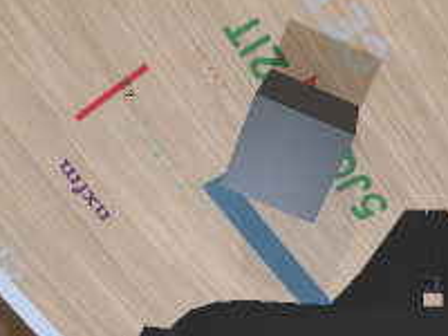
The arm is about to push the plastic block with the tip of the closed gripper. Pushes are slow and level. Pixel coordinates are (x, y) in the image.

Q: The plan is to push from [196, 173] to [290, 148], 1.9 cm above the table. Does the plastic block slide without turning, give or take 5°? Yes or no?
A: No
